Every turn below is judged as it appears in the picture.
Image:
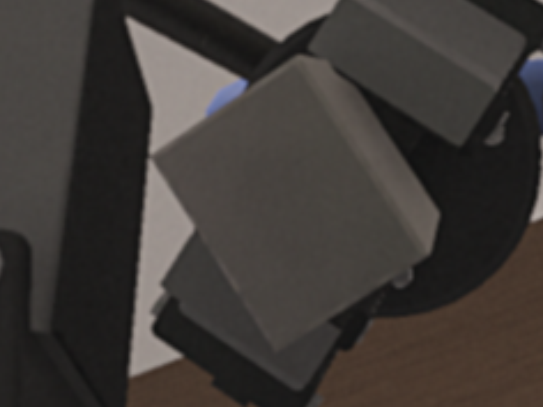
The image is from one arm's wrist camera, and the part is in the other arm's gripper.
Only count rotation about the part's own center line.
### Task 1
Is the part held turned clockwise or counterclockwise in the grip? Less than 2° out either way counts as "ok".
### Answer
Clockwise
